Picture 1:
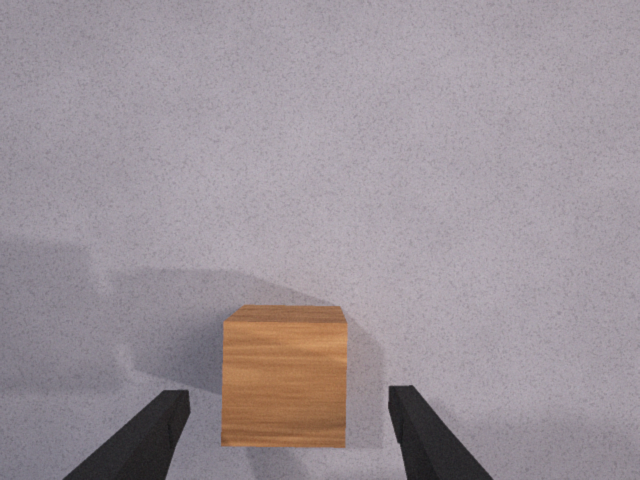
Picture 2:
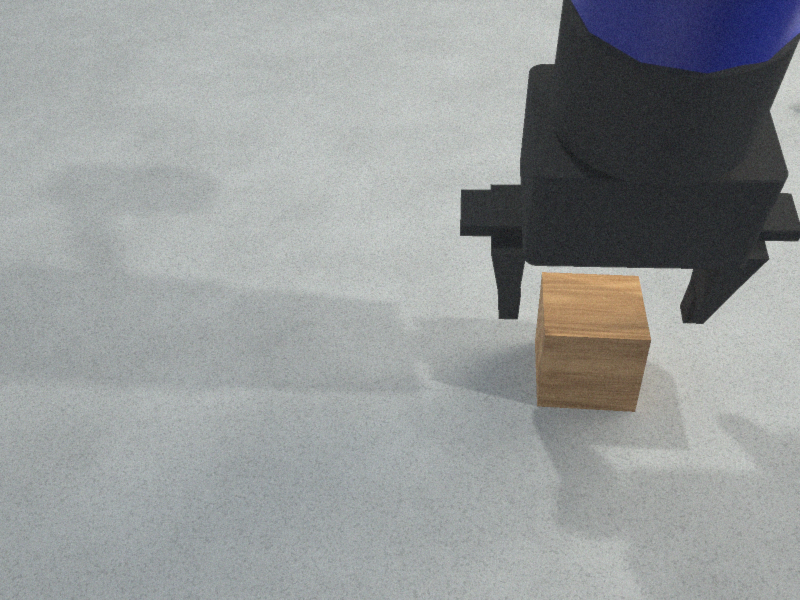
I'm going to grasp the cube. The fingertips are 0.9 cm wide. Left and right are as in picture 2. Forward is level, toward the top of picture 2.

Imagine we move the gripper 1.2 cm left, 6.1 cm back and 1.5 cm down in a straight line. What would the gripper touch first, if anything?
Nothing
